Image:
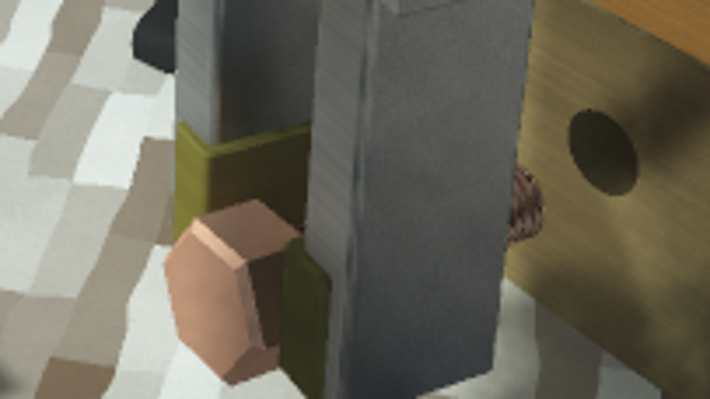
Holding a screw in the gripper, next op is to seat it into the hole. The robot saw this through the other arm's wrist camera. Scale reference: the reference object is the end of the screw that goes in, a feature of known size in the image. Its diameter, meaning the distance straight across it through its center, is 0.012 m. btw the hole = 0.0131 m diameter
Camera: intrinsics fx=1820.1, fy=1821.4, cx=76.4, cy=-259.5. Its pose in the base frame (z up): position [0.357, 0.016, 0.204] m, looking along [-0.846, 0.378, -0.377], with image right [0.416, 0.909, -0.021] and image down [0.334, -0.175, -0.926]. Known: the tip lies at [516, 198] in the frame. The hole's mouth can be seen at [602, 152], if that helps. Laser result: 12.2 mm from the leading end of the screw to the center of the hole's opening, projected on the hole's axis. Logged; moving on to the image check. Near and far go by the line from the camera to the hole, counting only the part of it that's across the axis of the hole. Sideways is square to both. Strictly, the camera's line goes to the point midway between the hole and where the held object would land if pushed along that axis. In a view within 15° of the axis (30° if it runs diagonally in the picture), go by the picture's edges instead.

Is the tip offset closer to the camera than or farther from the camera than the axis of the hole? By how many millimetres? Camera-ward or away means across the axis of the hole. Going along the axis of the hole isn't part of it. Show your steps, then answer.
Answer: Tip at [516, 198], hole at [602, 152]
Gap along the axis ≈ 12.2 mm
Pushed straight in, it lands at [574, 169]
Its miss has a component of 32.7 px farther from the camera
Scale that way ≈ 4.44 px/mm
Offset = 32.7 / 4.44 = 7.4 mm
Answer: farther, 7.4 mm
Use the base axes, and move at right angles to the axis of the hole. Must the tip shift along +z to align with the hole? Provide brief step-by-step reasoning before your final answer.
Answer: Move down in the image ≈ -0.3 mm, along [0.73, 0.11, -0.68]
Move farther from the camera ≈ -7.4 mm, along [-0.67, -0.11, -0.73]
z: -0.3 × -0.68 + -7.4 × -0.73 = 5.6 mm
Answer: yes
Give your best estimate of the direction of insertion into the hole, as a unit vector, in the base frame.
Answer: [-0.16, 0.99, 0.00]
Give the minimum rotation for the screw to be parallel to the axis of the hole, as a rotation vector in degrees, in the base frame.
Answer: [7, 1, 1]
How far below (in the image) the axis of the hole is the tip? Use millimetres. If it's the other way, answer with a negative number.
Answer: +0.3
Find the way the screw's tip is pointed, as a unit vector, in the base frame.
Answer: [-0.14, 0.98, -0.12]
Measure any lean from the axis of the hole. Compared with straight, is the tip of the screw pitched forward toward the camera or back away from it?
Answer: The tip is pitched back away from the camera.
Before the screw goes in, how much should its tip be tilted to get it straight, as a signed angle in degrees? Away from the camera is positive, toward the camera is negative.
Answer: -5°
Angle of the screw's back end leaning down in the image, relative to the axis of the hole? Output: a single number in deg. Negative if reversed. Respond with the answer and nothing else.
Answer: -5
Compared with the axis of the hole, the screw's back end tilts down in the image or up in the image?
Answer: up
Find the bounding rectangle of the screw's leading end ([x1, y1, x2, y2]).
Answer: [487, 158, 546, 237]
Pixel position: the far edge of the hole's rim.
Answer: [576, 165]
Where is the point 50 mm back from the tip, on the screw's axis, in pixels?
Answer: [245, 290]
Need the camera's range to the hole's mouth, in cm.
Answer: 28.2 cm
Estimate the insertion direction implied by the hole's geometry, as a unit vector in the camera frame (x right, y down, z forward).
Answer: [0.83, -0.22, 0.51]
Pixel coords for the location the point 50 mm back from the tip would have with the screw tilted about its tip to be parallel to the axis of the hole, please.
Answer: [245, 332]
